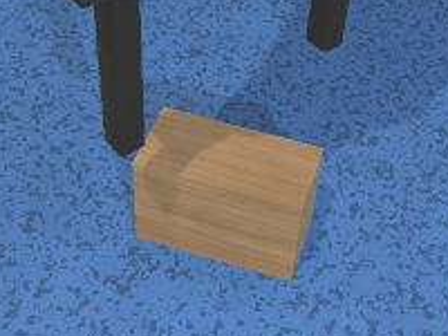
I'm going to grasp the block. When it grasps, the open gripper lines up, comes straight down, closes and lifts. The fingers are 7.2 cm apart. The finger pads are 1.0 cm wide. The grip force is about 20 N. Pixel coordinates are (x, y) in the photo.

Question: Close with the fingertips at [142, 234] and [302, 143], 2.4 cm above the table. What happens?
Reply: It's held firmly, and lifts cleanly.
